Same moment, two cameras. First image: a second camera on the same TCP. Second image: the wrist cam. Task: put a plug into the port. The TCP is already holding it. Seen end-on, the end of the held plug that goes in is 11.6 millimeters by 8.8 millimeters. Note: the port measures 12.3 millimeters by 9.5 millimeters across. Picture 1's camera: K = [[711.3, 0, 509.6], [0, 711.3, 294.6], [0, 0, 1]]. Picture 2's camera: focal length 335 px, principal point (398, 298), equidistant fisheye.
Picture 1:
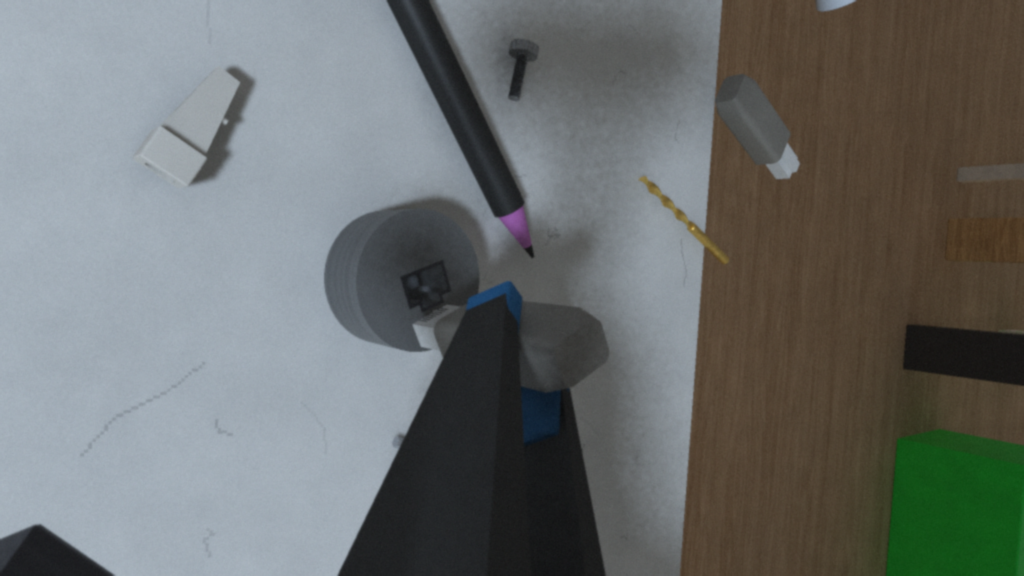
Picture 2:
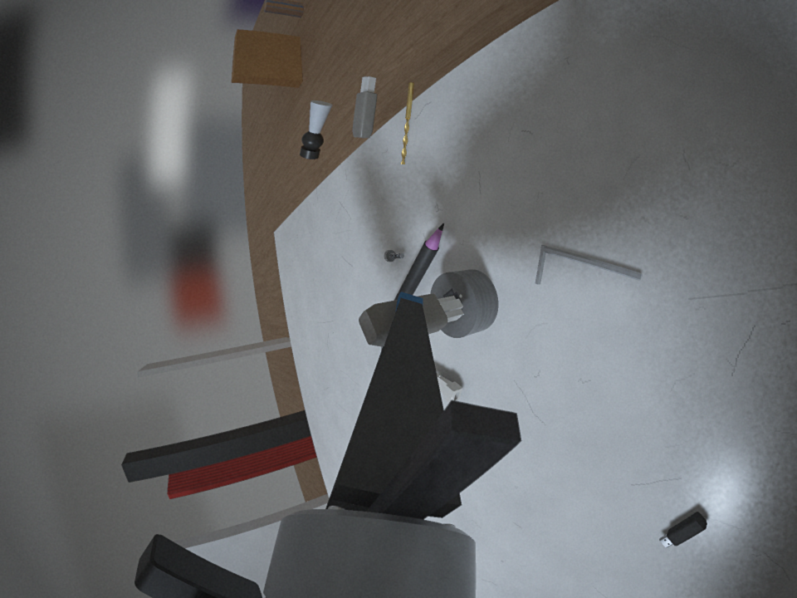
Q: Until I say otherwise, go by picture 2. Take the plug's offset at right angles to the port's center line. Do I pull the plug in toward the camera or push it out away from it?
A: Push it out away from the camera, 10.3 mm.
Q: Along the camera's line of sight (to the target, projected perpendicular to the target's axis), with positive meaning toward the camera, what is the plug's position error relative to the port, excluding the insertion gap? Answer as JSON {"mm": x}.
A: {"mm": 10.3}
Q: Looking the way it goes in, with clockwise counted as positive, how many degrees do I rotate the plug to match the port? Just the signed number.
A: +4.9
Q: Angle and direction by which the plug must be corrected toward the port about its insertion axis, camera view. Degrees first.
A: 4.9° clockwise
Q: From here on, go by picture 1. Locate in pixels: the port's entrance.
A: (426, 284)
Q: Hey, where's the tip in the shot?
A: (433, 325)
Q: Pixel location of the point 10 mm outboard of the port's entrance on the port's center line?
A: (446, 286)
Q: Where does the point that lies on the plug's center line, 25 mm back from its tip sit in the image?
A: (490, 335)
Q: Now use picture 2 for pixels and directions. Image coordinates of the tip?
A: (455, 307)
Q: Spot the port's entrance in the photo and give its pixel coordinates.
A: (452, 302)
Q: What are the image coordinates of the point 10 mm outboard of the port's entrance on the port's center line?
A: (440, 305)
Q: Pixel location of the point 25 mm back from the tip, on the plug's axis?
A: (420, 315)
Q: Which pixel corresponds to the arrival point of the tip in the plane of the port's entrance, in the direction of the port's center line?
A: (466, 305)
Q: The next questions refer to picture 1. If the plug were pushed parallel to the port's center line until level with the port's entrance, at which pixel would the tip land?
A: (417, 322)
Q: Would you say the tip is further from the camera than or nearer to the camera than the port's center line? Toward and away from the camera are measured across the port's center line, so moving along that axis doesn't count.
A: Nearer
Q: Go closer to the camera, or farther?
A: Farther.
